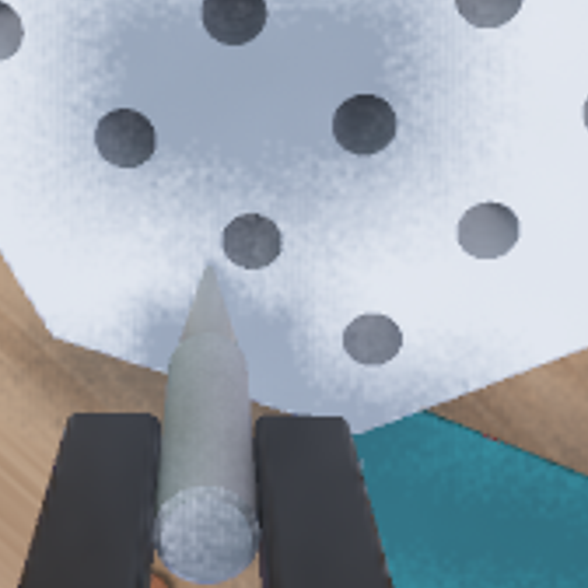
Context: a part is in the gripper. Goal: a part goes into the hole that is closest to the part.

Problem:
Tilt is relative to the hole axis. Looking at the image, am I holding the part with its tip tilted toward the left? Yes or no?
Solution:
Yes
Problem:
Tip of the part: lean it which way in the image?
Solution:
Right
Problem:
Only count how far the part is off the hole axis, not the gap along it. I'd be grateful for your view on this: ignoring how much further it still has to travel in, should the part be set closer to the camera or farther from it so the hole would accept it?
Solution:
closer
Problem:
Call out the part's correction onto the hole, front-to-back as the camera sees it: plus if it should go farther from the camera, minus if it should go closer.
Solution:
-4 mm
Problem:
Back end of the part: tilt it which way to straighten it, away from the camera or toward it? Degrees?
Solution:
Away from the camera, 9.9°
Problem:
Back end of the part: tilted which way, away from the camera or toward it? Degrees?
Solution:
Toward the camera, 9.9°
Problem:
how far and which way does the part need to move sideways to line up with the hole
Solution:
7 mm right
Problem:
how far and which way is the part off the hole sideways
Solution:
7 mm left
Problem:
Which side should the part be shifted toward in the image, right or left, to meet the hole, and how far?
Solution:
Right, 7 mm
